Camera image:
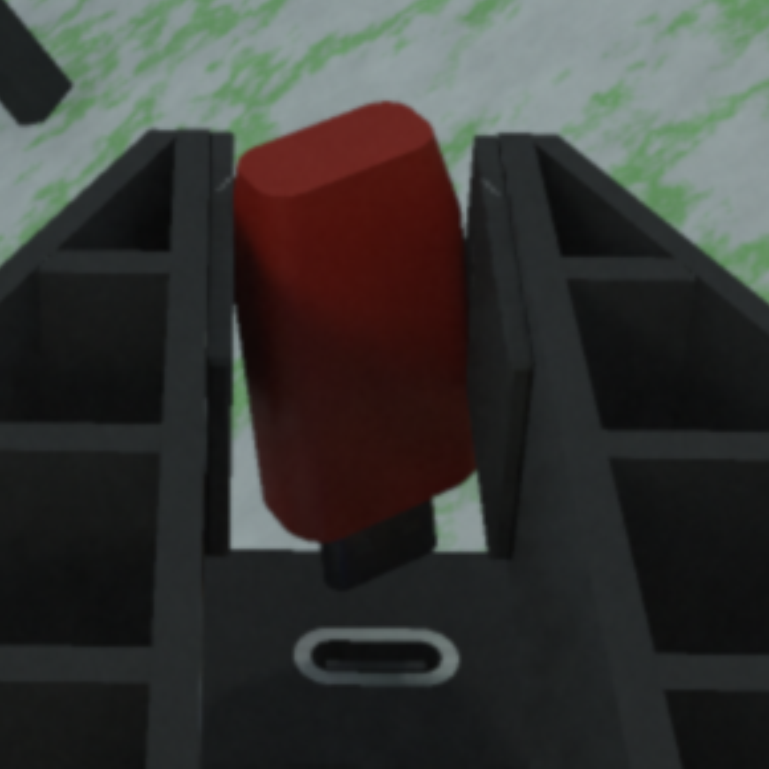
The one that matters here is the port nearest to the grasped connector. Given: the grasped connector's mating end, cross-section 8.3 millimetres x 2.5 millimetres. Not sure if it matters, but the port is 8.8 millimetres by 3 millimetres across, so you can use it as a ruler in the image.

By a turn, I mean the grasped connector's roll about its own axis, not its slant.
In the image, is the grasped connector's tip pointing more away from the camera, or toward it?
away
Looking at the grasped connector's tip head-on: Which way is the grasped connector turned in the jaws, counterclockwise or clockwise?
clockwise
